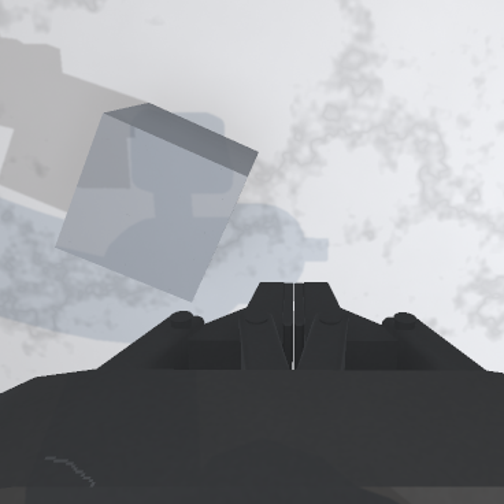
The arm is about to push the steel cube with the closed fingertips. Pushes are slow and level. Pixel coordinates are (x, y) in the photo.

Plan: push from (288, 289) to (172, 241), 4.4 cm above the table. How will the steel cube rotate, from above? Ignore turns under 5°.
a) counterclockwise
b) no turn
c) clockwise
c
